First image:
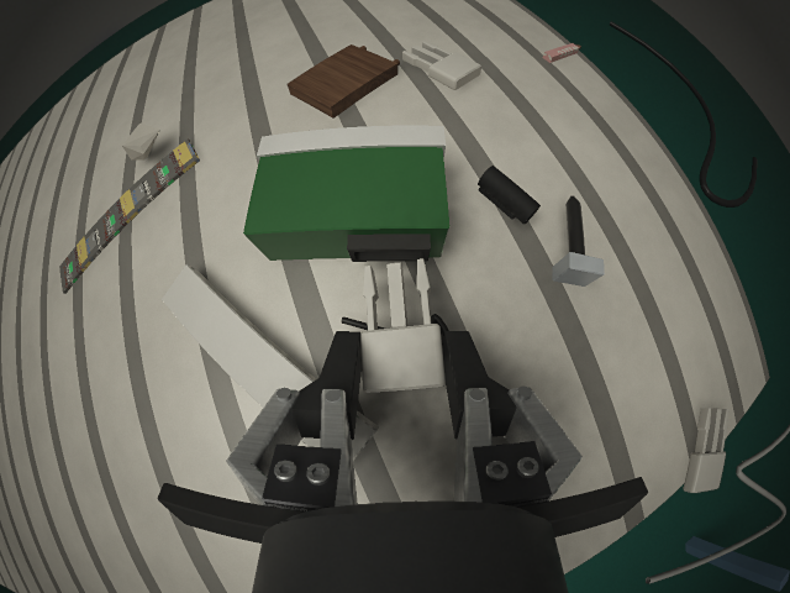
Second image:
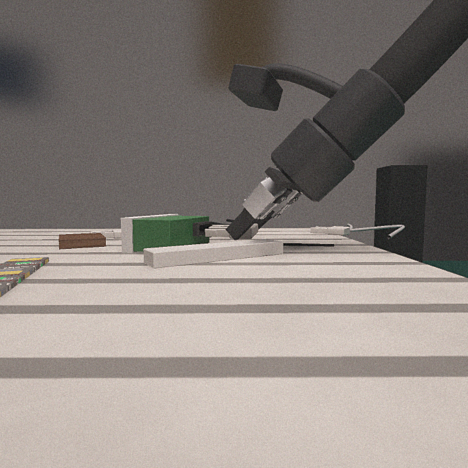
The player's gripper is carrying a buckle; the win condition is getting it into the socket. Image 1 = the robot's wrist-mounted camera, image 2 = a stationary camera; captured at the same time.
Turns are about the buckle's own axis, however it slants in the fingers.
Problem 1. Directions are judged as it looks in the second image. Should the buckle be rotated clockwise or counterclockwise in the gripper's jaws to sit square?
Clockwise
